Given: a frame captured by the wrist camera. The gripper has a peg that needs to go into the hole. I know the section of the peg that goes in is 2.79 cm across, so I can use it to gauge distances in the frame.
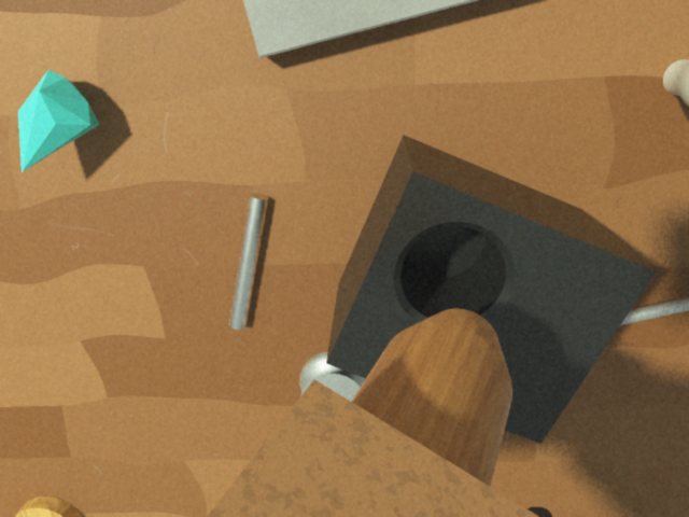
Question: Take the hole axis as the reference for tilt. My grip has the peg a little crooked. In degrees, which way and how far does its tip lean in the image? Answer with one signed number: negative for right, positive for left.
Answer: -20°
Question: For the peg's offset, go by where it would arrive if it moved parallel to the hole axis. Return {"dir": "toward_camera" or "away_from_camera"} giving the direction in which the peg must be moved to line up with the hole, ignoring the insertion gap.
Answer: {"dir": "toward_camera"}
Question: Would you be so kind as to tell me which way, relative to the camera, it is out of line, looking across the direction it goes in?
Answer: Away from the camera
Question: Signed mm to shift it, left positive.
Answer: -2.5 mm
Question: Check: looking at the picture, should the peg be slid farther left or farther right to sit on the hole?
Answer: Farther right
